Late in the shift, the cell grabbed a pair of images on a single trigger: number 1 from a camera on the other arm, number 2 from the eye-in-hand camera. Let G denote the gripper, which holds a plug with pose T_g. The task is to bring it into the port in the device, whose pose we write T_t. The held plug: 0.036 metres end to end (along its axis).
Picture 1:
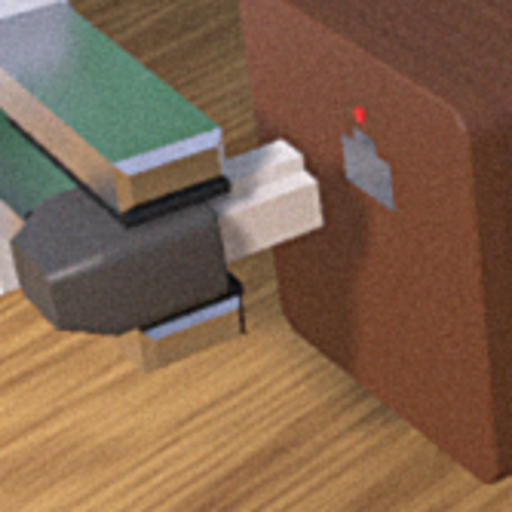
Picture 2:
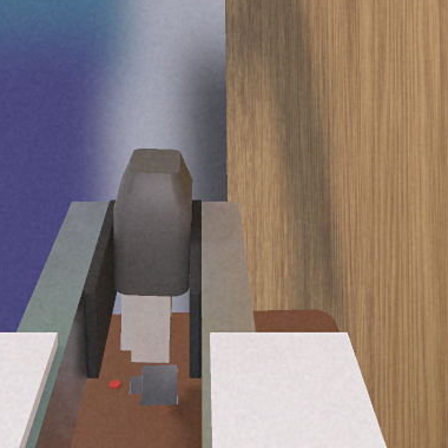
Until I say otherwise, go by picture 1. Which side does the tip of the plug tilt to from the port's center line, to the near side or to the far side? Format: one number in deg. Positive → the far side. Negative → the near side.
-2
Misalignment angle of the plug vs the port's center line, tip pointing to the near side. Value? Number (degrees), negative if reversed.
2
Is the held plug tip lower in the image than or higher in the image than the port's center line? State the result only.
higher
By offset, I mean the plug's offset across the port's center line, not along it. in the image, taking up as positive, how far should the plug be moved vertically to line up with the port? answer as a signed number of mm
-1.6 mm
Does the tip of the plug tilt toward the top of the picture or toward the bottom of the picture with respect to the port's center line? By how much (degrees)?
up, 1 degree
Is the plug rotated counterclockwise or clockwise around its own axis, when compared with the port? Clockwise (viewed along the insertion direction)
clockwise
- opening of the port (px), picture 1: [367, 172]
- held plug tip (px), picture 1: [298, 183]
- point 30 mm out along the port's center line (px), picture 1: [158, 248]
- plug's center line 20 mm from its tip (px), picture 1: [156, 238]
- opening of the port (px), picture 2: [159, 384]
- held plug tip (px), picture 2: [152, 343]
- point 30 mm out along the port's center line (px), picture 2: [157, 239]
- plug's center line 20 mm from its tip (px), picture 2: [154, 245]
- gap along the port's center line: 9.5 mm
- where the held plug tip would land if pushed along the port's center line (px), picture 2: [153, 388]
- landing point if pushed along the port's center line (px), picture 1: [362, 161]
